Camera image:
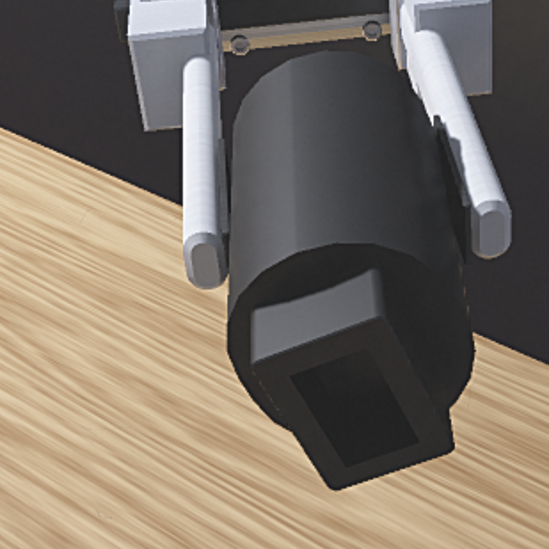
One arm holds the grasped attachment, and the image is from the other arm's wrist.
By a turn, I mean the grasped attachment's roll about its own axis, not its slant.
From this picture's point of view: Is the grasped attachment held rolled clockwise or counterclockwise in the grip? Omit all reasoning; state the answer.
counterclockwise
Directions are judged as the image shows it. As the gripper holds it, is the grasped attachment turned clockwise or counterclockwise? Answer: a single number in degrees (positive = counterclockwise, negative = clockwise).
20
